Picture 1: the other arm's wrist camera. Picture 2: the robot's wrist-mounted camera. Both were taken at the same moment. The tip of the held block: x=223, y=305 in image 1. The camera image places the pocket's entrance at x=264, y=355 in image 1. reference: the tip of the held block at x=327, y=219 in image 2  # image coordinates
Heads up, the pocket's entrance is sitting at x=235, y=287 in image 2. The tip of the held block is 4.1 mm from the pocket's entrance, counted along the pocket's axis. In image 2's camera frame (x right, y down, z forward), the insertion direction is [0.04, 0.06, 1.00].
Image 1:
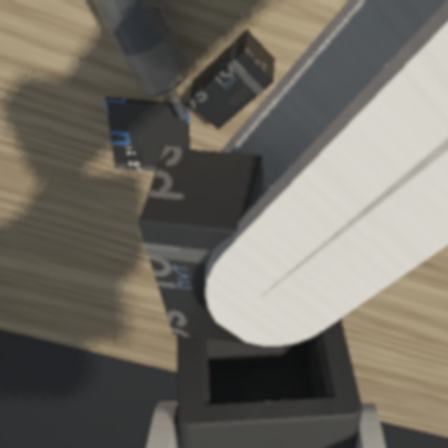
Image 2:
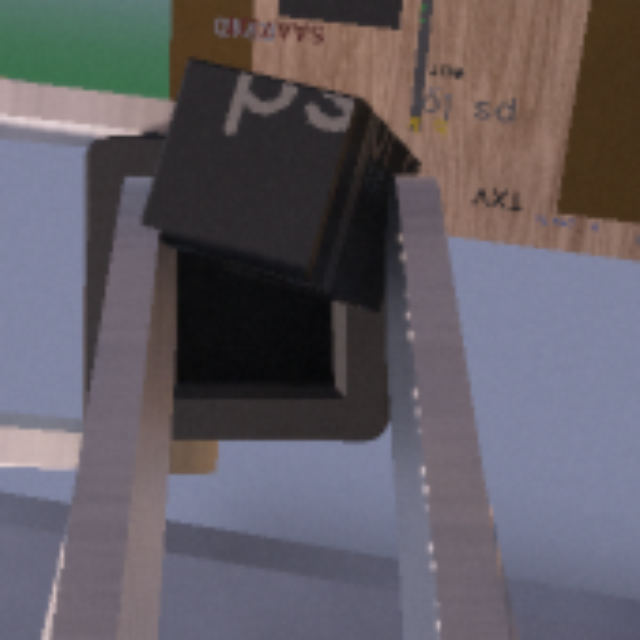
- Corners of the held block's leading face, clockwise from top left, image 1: x=192, y=267, x=271, y=276, x=256, y=346, x=172, y=335
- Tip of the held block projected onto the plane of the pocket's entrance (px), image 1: x=223, y=323

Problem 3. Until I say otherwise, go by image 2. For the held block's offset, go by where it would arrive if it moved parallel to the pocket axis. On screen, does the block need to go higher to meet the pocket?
No

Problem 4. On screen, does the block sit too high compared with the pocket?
Yes
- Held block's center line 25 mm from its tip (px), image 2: x=258, y=173
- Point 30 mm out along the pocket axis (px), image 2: x=223, y=281

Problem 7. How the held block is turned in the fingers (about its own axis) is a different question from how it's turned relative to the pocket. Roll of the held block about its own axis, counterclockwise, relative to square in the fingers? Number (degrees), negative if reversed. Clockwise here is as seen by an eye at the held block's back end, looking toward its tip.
-17

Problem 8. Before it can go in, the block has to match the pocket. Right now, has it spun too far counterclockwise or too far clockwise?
clockwise

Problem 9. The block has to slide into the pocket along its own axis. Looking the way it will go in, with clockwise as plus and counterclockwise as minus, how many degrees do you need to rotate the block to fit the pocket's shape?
-16°
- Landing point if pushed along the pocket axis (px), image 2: x=326, y=221
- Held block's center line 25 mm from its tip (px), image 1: x=204, y=205
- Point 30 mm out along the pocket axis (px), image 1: x=265, y=202

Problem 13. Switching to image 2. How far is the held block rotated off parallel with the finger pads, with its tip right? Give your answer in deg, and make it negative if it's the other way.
14

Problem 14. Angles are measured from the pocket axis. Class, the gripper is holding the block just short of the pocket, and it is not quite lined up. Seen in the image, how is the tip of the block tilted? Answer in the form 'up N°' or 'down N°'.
down 5°

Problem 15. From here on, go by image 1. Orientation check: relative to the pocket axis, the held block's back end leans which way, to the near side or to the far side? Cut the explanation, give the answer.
Near side

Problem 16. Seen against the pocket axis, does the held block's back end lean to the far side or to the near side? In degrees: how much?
Near side, 15 degrees
